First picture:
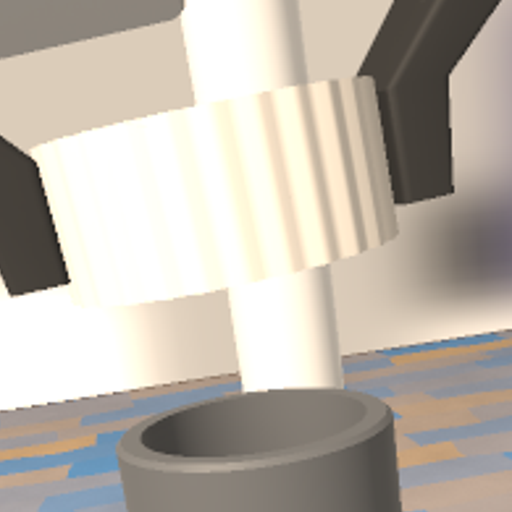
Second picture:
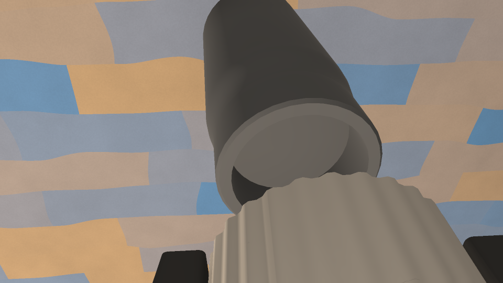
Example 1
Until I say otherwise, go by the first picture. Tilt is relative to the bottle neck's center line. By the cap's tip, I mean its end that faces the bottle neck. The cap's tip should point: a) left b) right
a
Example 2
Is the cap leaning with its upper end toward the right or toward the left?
Its upper end is leaning toward the left.
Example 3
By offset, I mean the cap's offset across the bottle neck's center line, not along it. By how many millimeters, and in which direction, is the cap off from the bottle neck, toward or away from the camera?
3 mm toward the camera
